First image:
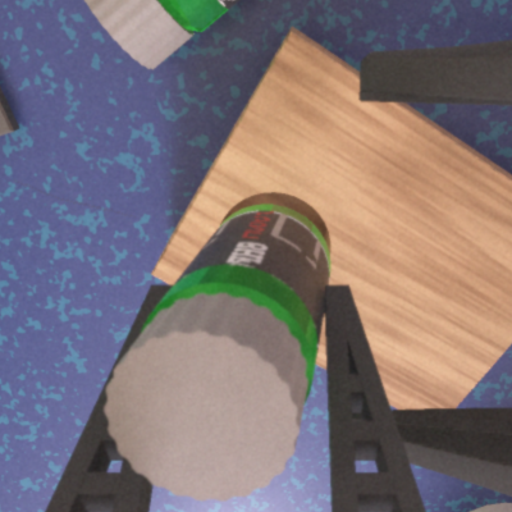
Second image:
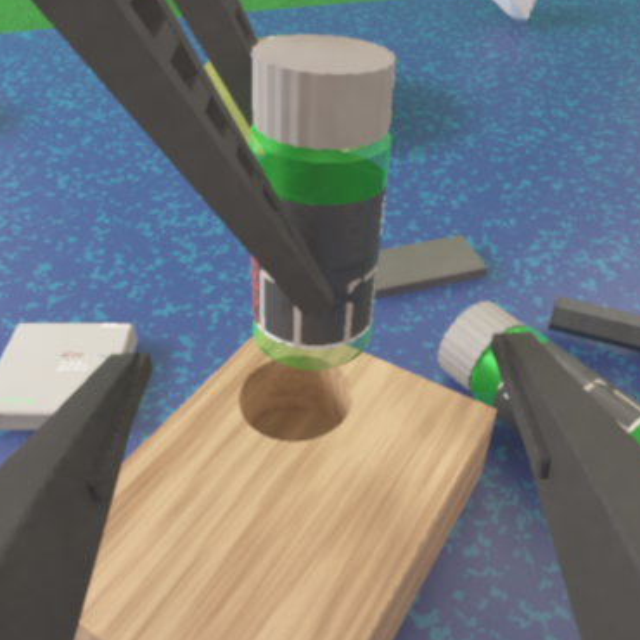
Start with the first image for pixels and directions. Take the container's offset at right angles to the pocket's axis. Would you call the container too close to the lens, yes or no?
Yes
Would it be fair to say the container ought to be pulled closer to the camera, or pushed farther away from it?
pushed
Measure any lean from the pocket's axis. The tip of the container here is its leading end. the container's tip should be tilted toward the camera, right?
yes
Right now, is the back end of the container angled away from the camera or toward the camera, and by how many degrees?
Toward the camera, 2 degrees
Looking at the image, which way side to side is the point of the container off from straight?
Right
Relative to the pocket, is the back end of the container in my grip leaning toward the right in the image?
No
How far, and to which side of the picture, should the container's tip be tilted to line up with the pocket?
6° to the left
